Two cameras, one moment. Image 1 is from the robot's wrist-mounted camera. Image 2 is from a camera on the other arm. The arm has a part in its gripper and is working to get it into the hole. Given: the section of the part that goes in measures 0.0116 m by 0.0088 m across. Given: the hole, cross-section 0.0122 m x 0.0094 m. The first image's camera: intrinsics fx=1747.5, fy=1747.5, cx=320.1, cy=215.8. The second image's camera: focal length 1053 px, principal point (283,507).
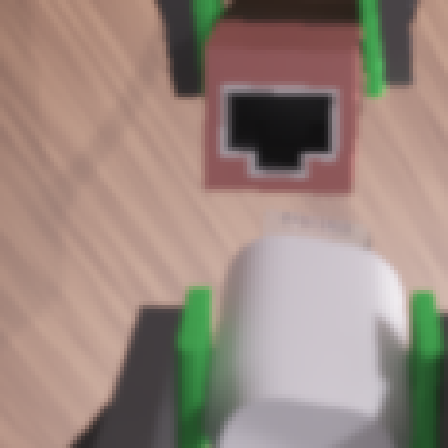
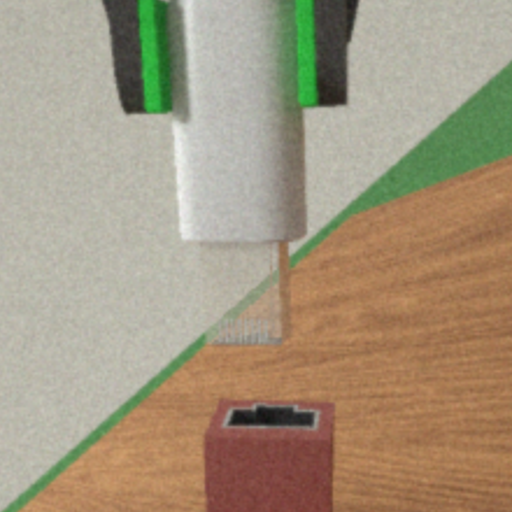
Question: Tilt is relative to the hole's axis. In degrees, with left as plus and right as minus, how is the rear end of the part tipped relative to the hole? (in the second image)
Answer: +2°
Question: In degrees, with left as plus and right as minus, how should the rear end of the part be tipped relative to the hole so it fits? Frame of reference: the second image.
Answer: -2°
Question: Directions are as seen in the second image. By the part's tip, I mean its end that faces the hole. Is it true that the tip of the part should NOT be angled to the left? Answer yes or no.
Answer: no
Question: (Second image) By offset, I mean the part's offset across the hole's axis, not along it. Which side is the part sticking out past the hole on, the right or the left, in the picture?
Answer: left
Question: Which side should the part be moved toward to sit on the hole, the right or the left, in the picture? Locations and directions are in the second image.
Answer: right
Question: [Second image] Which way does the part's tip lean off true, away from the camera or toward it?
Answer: Toward
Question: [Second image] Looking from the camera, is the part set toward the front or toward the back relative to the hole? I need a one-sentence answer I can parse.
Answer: It is set toward the back.
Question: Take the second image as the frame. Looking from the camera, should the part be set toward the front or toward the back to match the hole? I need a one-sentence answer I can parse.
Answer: It should be set toward the front.
